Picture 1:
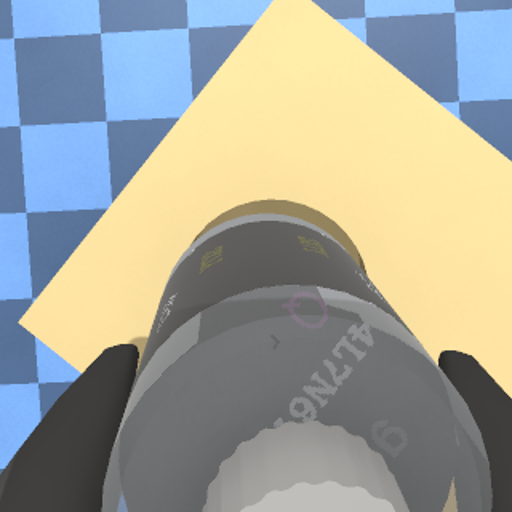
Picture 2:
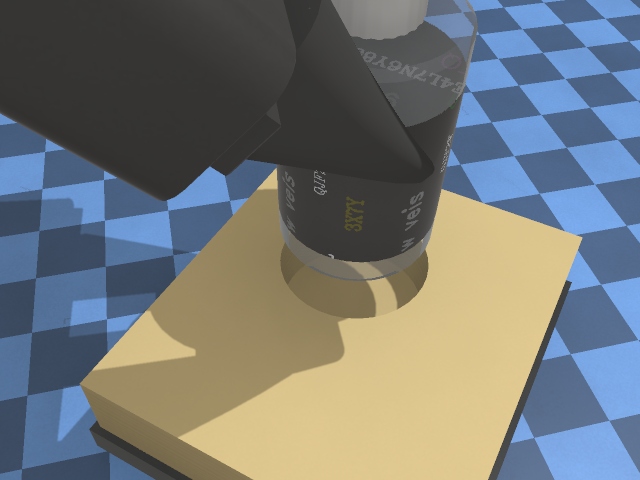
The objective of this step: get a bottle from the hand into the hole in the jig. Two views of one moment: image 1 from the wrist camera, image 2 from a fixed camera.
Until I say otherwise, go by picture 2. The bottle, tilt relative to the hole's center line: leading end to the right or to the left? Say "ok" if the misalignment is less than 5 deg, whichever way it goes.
ok
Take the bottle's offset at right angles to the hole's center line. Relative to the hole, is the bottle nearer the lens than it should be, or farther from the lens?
Farther
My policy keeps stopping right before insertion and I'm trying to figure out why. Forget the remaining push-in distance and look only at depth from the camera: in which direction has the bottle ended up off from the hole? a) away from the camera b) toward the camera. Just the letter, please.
a
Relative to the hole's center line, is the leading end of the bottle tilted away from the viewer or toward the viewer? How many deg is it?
away, 5 deg
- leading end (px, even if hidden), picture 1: (265, 314)
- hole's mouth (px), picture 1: (272, 295)
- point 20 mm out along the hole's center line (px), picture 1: (270, 322)
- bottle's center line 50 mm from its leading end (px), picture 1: (285, 424)
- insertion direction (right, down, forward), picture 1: [0.03, -0.04, 1.00]
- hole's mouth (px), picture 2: (354, 259)
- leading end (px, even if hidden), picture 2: (355, 222)
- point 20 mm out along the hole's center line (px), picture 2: (356, 213)
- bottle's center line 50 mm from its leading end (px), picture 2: (366, 90)
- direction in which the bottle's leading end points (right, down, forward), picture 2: [-0.01, 0.62, 0.79]
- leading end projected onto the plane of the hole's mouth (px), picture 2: (353, 256)
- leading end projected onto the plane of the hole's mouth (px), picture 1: (267, 295)
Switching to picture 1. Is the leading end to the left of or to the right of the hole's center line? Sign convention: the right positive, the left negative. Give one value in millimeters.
-1.3
